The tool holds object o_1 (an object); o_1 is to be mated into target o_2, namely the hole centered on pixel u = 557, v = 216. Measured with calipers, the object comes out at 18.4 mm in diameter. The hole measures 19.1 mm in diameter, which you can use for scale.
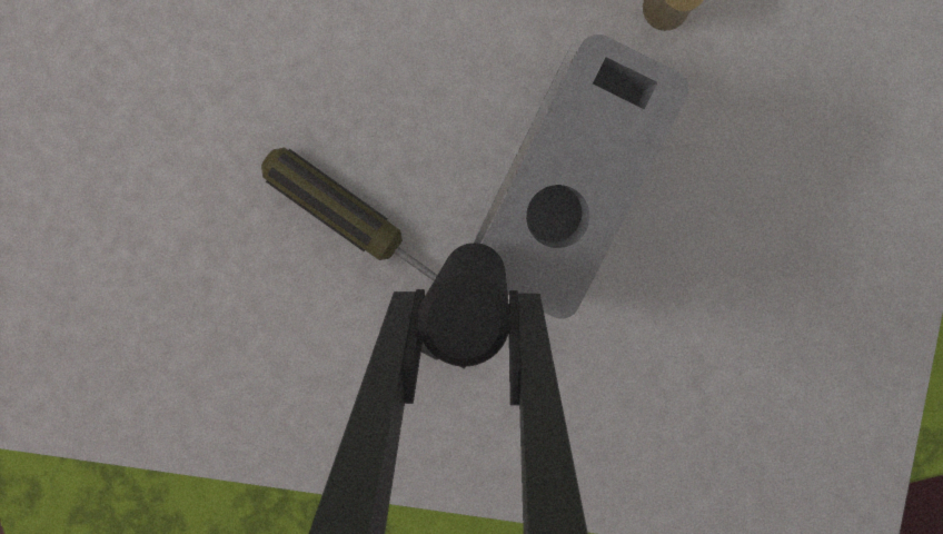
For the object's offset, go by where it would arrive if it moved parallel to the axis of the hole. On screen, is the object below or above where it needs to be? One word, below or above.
below
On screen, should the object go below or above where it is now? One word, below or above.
above
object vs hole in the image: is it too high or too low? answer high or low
low
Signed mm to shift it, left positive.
-24.9 mm
